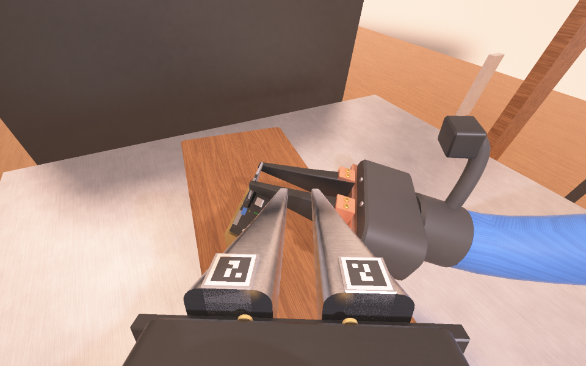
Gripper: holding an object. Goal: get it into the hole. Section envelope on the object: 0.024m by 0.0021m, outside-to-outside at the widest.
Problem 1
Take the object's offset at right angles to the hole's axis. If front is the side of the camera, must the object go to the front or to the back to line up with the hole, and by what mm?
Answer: To the front, 8 mm.

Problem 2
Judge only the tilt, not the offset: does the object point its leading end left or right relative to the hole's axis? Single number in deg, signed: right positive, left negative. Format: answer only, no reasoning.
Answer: 8

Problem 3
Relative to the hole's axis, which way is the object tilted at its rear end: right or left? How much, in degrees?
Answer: Left, 8°

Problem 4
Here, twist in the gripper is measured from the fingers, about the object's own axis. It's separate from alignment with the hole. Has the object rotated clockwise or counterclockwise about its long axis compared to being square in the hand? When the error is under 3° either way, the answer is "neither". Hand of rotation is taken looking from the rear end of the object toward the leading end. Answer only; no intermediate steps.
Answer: neither
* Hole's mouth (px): (252, 199)
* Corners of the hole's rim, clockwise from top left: (255, 190), (257, 191), (249, 208), (247, 207)
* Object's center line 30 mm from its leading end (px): (258, 171)
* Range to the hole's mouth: 26.2 cm
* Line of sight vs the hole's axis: 40°
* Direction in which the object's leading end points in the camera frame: [-0.30, 0.65, 0.70]
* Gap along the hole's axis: 2 mm
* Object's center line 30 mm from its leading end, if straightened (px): (262, 172)
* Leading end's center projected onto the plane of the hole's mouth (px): (251, 192)
